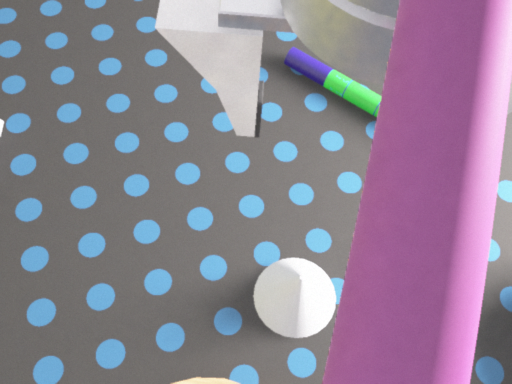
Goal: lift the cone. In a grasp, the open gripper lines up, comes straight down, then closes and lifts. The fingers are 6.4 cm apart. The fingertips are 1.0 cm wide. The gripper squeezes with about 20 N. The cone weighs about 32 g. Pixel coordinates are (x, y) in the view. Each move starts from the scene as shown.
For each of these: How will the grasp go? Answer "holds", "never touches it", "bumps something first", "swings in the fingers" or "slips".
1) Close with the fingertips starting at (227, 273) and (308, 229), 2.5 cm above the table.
never touches it
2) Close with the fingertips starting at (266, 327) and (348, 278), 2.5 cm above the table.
slips
